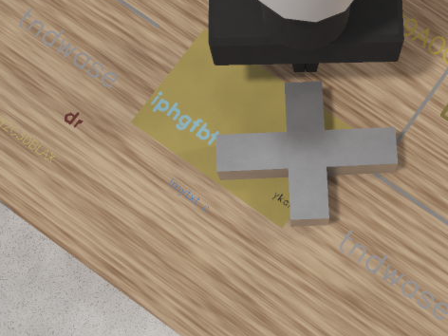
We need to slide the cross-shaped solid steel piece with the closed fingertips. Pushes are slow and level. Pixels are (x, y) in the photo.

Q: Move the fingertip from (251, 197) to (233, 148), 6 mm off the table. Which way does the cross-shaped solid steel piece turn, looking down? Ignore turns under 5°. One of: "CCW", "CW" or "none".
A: CW
